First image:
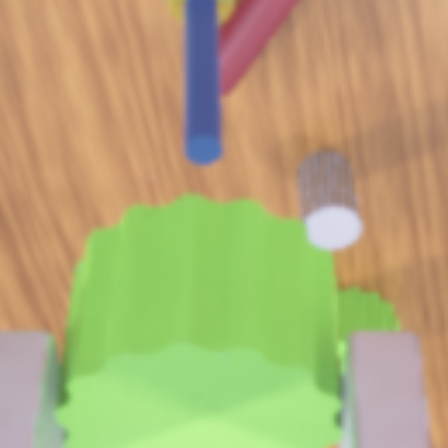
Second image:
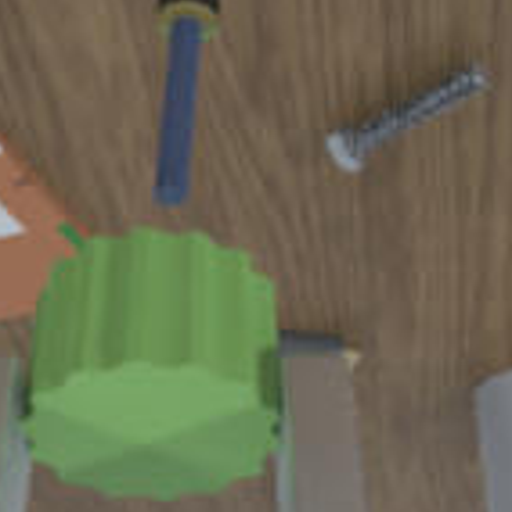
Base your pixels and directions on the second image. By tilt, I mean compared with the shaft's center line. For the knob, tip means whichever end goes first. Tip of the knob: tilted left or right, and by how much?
Left by 3°
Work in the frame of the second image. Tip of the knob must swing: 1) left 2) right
2
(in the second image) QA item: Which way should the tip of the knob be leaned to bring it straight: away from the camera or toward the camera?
The tip should be leaned 7° toward the camera.
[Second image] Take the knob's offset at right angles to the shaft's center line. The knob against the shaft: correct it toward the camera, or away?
away
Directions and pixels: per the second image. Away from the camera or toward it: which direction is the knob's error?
Toward the camera.
